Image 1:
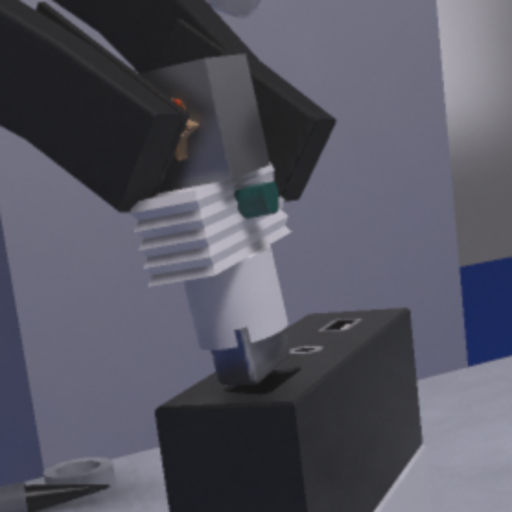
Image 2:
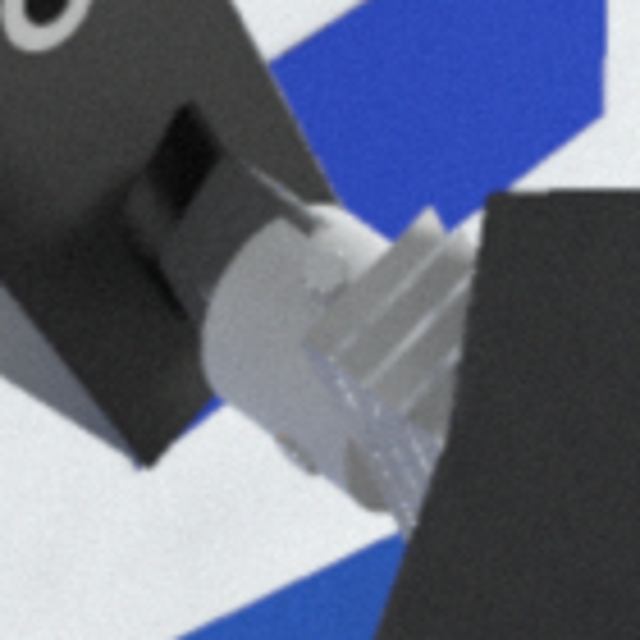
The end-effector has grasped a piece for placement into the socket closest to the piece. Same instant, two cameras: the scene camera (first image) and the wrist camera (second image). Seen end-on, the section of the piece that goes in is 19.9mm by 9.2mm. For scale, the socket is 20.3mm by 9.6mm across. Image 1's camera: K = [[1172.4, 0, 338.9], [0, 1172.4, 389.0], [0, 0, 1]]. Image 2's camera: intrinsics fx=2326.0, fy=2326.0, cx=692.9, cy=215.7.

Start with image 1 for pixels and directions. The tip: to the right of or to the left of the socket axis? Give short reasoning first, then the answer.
Tip at (252,371), socket at (260,381)
Gap along the axis ≈ 2.4 mm
Pushed straight in, it lands at (254,384)
Its miss has a component of 6.7 px to the left
Scale that way ≈ 5.41 px/mm
Offset = 6.7 / 5.41 = 1.2 mm
Answer: Left
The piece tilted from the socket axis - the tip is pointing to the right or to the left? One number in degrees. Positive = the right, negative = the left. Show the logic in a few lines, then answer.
Tip at (252,371)
50 mm back along its center line: (187,97)
If it were straight, that would be at (217,93)
The difference has a component of 29.6 px to the left
At about 5.77 px/mm, that's 29.6 / 5.77 = 5.1 mm
Its back end leans asin(5.1 / 50) = 6° that way, so its tip points to the right
Answer: +6
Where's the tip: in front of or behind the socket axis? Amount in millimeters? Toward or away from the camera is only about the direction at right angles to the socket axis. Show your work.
Image 1: tip at (252,371), socket at (260,381)
Image 2: tip at (222,260), socket at (194,227)
Let g be the gap along the axis, d the offset away from image 1's camera, and s the offset to the right in image 1
s ≈ -1.2 mm
In image 1 it looks 1.9 mm out along the axis: 0.98 g + 0.2 d = 1.9
In image 2 it looks 3.1 mm out along the axis: 0.81 g - 0.59 d - 0.04 s = 3.1
Solving: g = 2.3 mm, d = -2.0 mm
Answer: 2.0 mm in front
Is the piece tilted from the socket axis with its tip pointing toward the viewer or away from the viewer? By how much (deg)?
1° away
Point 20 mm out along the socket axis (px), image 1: (247,274)
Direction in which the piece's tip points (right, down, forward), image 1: [0.21, 0.95, 0.25]
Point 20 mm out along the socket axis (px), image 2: (395,340)
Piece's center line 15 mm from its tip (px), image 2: (363,364)
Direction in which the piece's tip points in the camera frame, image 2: [-0.76, -0.50, 0.41]
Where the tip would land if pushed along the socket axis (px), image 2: (200,247)
